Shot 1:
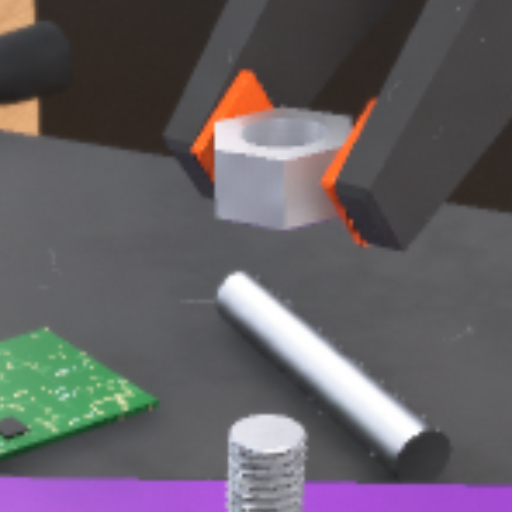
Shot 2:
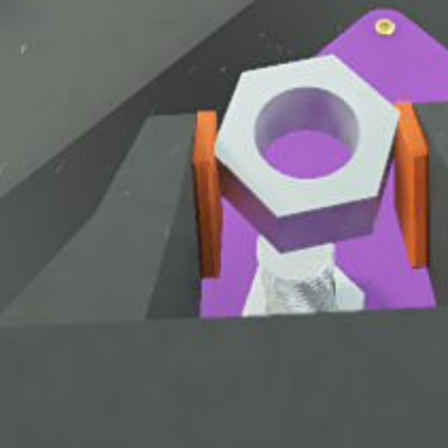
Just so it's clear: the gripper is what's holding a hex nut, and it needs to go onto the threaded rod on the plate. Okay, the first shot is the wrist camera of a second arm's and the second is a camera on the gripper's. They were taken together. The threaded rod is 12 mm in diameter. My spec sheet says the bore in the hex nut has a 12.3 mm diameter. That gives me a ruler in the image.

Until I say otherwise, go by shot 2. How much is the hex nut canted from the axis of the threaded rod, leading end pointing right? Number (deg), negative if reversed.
-1.9
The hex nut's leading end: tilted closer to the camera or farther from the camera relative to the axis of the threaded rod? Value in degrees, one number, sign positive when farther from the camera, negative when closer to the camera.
-1.4
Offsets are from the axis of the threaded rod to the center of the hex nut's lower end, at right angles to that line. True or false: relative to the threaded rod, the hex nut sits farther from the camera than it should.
False
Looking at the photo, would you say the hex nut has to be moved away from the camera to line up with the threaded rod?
Yes
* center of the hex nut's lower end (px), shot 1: (283, 202)
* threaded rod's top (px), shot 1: (267, 431)
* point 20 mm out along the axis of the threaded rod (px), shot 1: (271, 308)
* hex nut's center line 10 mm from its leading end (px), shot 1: (283, 134)
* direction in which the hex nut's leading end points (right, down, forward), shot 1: [0.07, 0.83, 0.55]
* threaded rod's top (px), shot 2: (295, 245)
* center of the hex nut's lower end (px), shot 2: (307, 174)
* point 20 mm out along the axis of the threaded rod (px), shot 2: (288, 186)
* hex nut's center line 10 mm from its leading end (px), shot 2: (306, 132)
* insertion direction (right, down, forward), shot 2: [0.08, 0.57, 0.82]
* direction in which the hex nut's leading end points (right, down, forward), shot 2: [0.05, 0.59, 0.80]
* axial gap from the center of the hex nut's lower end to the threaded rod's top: 33.8 mm
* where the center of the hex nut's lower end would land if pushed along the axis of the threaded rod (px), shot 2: (314, 277)
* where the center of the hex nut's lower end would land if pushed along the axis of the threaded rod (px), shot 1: (276, 413)
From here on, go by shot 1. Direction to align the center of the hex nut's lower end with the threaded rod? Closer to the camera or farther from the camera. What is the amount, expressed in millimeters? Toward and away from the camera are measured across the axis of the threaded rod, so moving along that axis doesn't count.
closer, 5.8 mm
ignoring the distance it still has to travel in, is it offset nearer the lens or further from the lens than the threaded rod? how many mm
further from the lens, 5.8 mm
